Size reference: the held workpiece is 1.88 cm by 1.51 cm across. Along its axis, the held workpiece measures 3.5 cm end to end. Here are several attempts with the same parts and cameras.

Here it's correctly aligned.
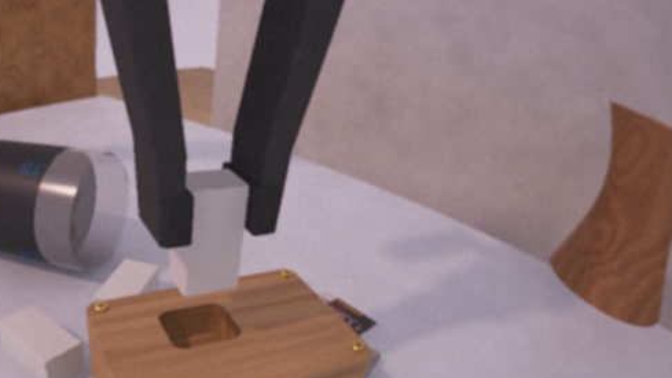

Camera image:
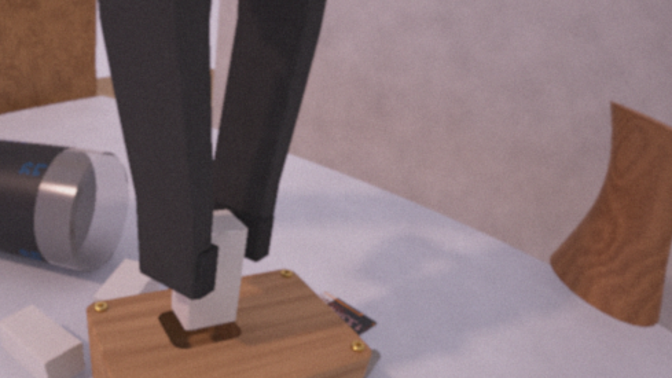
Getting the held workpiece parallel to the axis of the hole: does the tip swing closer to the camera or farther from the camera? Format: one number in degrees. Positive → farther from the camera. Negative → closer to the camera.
0
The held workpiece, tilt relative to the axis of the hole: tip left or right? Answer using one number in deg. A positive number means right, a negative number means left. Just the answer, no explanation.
0
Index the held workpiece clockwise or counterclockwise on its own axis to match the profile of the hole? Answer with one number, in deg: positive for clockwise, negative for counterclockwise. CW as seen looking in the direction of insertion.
0
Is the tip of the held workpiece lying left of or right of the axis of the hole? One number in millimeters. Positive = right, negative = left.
1.0

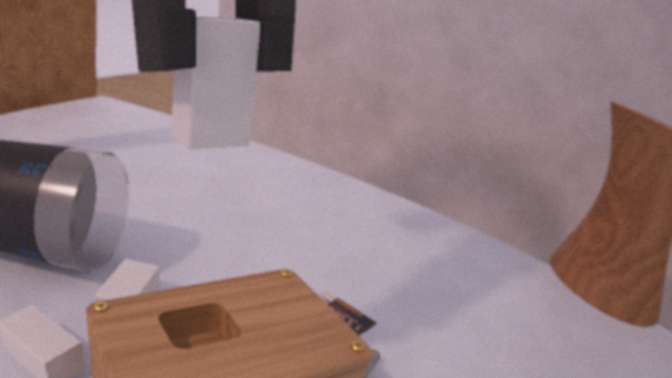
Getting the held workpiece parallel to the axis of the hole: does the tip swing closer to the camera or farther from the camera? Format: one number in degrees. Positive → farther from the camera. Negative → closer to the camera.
0
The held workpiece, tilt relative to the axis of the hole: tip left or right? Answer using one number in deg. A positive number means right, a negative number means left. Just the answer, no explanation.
0
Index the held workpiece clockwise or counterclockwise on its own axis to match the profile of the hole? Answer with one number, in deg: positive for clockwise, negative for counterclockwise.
-1
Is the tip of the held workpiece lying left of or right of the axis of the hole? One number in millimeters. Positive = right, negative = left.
-1.0

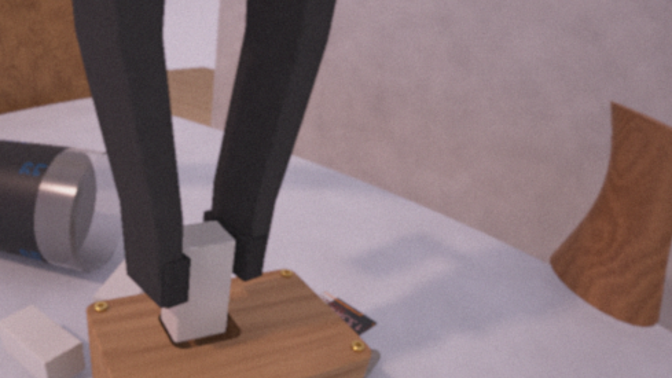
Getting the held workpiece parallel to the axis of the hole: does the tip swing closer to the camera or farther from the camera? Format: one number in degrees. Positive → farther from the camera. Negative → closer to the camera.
0
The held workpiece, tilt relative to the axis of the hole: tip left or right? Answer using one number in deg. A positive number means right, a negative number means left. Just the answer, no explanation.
0
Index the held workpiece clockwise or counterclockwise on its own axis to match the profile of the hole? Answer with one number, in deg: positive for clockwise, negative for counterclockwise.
0
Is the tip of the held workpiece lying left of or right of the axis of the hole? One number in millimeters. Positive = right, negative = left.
-2.3
